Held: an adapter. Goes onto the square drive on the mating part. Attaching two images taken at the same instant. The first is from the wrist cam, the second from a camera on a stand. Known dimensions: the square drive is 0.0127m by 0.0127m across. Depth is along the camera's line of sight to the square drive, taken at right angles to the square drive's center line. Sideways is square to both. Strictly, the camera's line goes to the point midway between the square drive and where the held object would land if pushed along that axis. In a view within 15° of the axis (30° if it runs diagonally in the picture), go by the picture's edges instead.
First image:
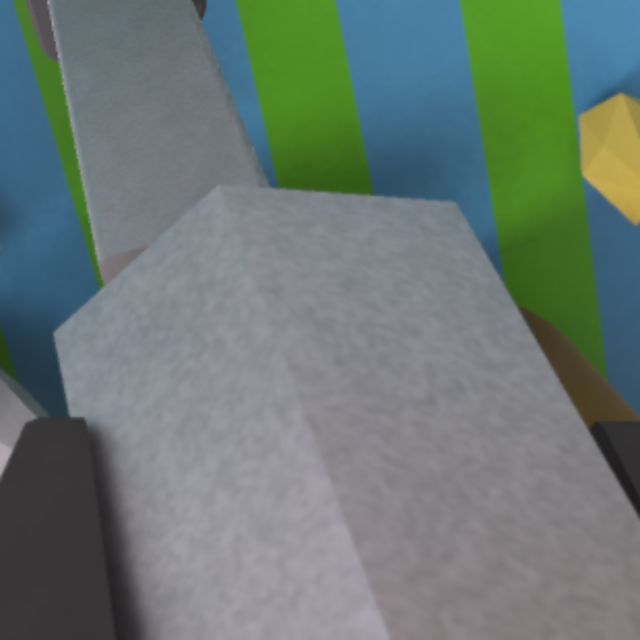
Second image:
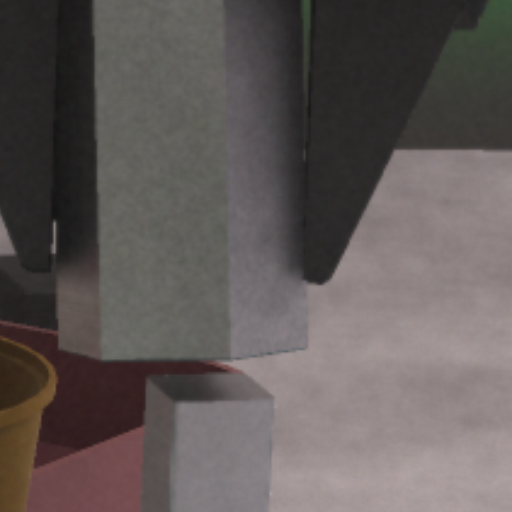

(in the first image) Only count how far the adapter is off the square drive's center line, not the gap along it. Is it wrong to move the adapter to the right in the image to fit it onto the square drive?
Yes
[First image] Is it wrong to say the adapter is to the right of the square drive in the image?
No
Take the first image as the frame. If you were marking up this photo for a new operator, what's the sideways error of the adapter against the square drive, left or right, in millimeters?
Right, 4 mm
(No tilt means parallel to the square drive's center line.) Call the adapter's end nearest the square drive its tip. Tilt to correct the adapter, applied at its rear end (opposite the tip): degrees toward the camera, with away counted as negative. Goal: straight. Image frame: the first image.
9°
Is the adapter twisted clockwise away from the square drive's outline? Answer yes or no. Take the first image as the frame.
No
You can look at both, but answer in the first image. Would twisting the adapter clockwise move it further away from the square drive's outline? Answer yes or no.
No
